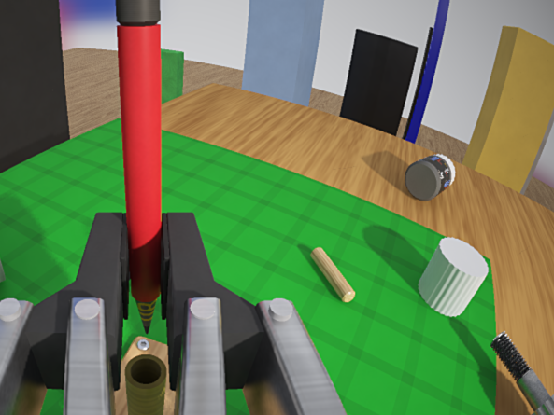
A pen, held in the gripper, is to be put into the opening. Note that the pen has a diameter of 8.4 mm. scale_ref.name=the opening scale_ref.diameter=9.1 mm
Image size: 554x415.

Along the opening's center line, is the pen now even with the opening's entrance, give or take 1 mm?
yes

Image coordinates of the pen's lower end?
[146, 333]

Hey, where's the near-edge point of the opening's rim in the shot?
[145, 384]

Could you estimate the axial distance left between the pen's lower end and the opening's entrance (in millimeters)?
0.2 mm

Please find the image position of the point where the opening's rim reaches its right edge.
[161, 371]

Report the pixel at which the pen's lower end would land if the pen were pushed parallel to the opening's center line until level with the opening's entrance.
[146, 333]

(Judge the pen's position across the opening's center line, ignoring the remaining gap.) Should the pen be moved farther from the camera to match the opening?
No

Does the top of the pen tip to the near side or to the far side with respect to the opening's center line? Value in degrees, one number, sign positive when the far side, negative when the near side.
1

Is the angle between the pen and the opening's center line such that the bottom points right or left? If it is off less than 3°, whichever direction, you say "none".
none

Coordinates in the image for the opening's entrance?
[145, 371]

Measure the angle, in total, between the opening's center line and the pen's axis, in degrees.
2°
